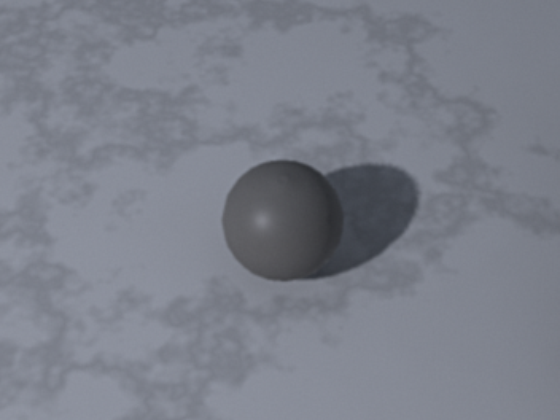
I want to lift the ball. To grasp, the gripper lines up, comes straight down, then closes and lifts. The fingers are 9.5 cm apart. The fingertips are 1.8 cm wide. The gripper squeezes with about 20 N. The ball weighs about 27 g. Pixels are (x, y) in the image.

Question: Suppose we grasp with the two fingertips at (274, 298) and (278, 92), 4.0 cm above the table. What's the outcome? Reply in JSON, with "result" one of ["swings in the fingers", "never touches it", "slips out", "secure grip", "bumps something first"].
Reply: {"result": "slips out"}
